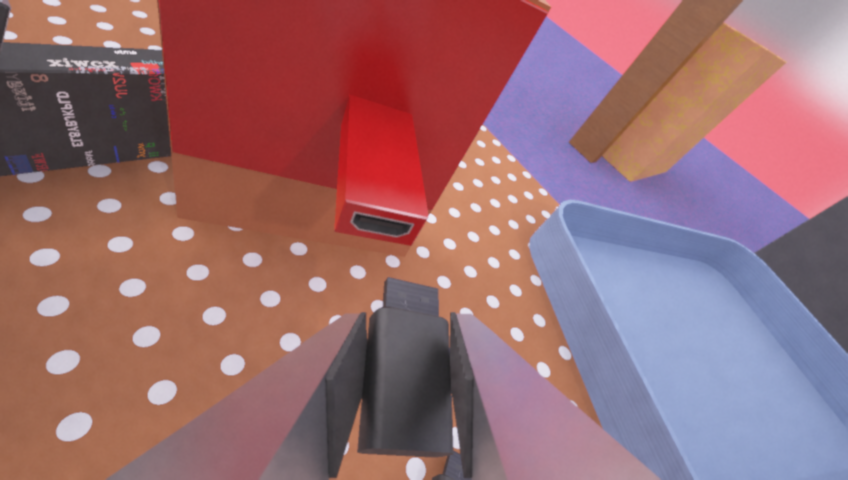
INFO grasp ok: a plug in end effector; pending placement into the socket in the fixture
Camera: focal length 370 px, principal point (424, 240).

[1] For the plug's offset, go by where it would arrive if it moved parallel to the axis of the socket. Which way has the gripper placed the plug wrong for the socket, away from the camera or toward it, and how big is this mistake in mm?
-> Away from the camera, 11 mm.

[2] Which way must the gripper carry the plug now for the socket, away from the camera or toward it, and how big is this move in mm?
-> Toward the camera, 11 mm.

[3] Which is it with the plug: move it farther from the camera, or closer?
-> Move it closer to the camera, 11 mm.

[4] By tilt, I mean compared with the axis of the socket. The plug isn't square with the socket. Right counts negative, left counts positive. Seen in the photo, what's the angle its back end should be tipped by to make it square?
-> -6.1°

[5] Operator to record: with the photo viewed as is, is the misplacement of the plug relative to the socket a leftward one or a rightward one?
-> Rightward

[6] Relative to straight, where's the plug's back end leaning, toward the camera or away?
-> It's leaning away from the camera.

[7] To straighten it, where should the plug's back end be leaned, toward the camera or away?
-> It should be leaned toward the camera.
